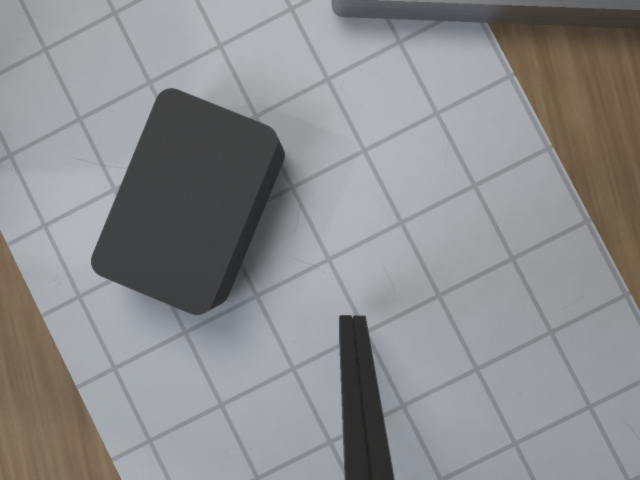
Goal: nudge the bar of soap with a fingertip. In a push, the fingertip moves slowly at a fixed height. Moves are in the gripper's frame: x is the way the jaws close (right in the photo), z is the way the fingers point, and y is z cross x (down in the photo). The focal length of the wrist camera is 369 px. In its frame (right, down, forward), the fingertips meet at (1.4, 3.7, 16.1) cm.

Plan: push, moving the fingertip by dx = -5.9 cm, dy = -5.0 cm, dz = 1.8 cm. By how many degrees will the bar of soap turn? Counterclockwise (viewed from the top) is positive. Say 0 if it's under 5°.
14

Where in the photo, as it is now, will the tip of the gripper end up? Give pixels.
(219, 203)

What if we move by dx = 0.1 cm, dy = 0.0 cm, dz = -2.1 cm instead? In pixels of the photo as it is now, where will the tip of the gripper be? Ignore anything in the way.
(357, 354)

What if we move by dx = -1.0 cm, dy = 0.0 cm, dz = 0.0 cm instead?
(330, 325)

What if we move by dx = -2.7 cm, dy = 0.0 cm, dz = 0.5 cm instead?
(291, 318)

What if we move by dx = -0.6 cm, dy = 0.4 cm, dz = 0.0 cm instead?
(337, 332)
